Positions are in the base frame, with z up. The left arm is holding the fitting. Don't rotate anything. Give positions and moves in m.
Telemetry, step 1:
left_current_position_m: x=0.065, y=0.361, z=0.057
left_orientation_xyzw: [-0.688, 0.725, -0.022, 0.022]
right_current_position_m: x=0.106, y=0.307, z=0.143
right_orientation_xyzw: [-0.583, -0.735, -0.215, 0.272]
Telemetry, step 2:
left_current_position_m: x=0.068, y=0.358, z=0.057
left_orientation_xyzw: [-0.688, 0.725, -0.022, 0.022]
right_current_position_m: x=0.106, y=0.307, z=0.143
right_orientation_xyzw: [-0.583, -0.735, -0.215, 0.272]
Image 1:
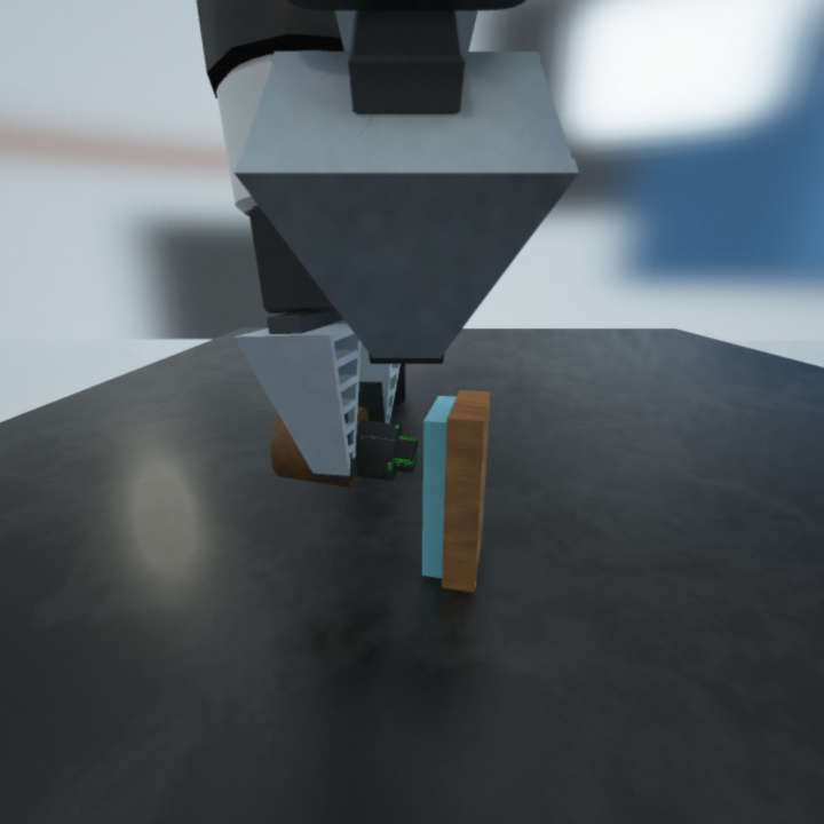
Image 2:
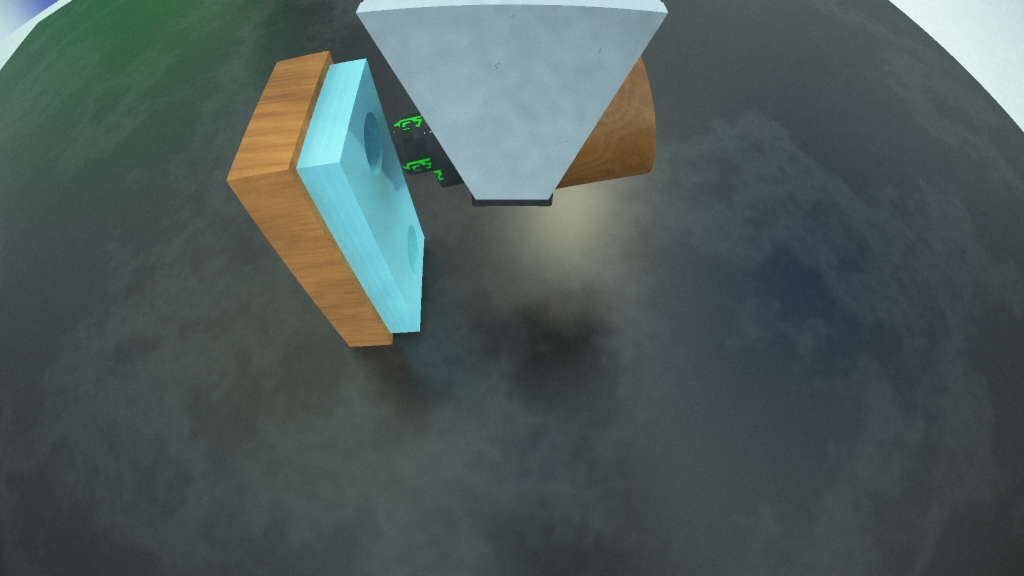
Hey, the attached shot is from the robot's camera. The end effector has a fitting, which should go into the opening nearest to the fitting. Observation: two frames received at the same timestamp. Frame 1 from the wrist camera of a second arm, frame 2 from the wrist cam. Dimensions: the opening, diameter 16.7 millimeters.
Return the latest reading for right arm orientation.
[-0.583, -0.735, -0.215, 0.272]
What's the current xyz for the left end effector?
x=0.068, y=0.358, z=0.057
